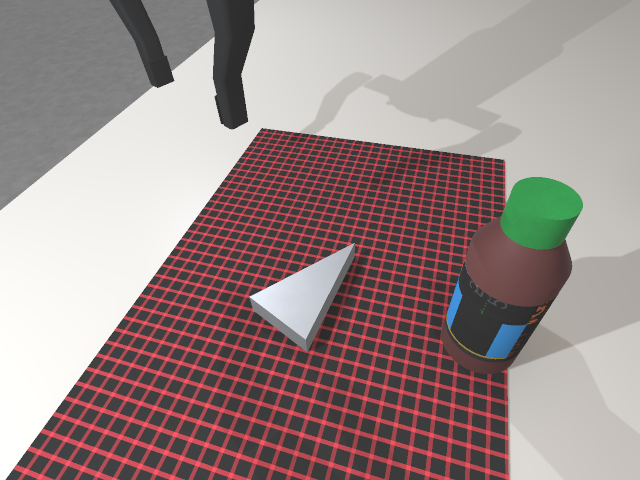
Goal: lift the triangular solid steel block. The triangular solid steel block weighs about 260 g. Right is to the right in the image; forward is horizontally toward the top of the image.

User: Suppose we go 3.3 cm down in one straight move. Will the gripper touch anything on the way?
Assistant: No.
